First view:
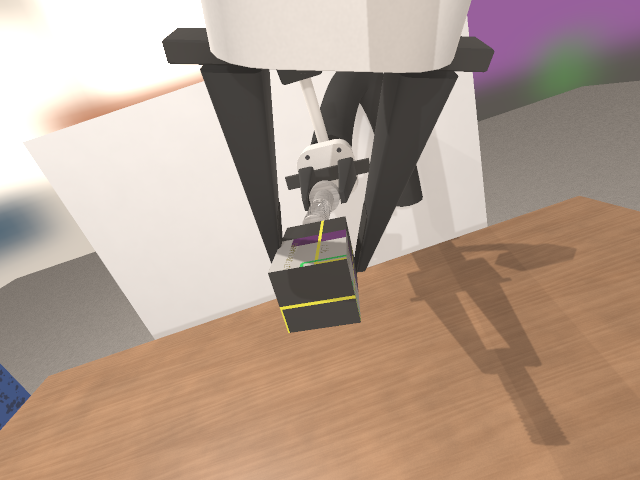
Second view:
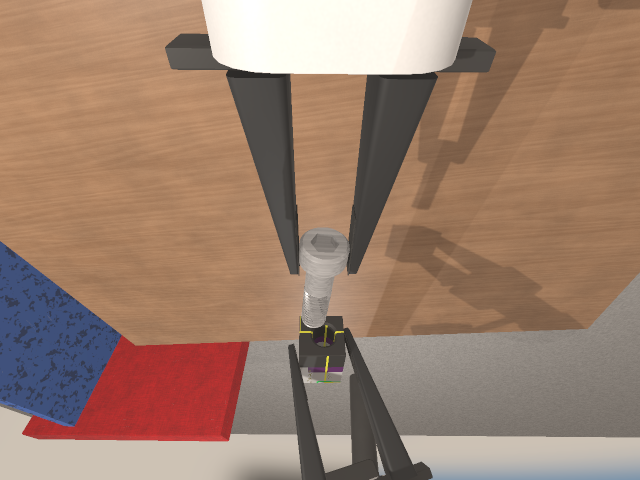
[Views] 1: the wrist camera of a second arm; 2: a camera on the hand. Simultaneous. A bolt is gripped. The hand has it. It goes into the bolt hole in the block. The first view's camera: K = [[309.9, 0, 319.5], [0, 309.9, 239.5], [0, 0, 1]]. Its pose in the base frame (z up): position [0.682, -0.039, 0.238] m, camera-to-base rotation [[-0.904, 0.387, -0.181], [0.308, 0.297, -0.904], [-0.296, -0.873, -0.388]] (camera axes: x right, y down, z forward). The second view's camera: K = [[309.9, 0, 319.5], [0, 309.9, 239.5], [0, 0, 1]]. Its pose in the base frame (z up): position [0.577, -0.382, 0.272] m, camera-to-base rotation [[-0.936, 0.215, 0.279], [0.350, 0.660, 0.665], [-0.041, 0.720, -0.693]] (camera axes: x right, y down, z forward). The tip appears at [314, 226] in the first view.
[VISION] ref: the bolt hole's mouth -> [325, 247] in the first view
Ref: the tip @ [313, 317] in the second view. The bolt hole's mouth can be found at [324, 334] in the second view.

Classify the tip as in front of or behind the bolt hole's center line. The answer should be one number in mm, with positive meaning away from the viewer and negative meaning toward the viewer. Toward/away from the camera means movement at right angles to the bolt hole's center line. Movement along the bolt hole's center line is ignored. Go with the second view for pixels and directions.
-3.6
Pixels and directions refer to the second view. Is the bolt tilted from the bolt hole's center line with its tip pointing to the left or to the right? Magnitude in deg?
3° left
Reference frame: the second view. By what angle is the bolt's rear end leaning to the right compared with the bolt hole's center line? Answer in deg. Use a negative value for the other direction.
3
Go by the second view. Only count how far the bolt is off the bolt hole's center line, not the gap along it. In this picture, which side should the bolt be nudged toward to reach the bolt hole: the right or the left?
It should be nudged toward the right.
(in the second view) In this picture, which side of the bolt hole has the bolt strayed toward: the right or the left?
It has strayed toward the left.
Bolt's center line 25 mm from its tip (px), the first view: [319, 212]
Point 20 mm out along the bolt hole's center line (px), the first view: [327, 233]
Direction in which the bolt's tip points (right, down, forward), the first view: [-0.12, 0.42, -0.90]
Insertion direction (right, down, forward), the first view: [-0.06, 0.41, -0.91]
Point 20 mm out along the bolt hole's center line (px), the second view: [325, 319]
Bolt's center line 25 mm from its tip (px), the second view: [317, 295]
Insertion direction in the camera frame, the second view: [-0.03, 0.70, 0.71]
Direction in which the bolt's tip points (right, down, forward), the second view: [-0.09, 0.70, 0.71]
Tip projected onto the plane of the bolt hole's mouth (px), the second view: [312, 338]
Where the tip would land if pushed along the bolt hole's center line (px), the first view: [310, 245]
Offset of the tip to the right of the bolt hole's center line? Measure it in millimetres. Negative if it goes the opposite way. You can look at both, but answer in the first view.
-8.6
